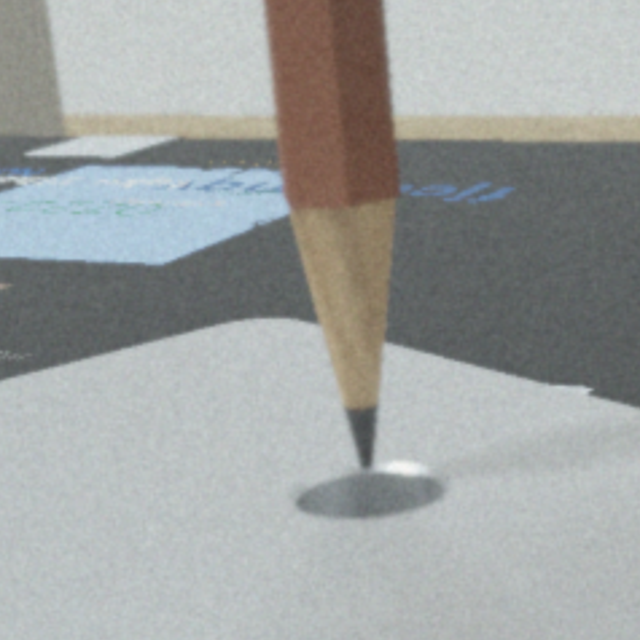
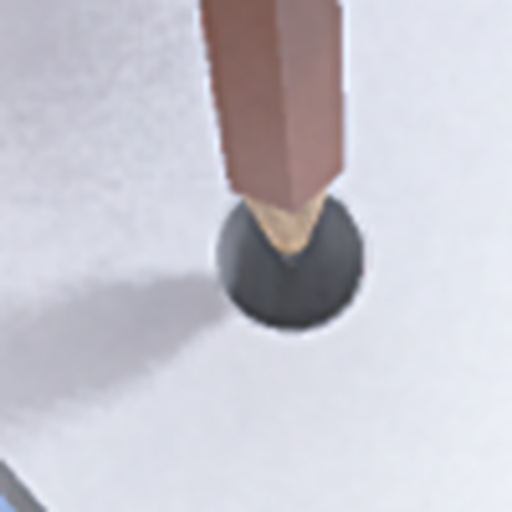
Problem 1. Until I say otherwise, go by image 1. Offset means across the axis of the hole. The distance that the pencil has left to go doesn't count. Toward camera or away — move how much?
1 mm toward the camera.

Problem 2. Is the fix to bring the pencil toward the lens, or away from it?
Toward the lens, 1 mm.
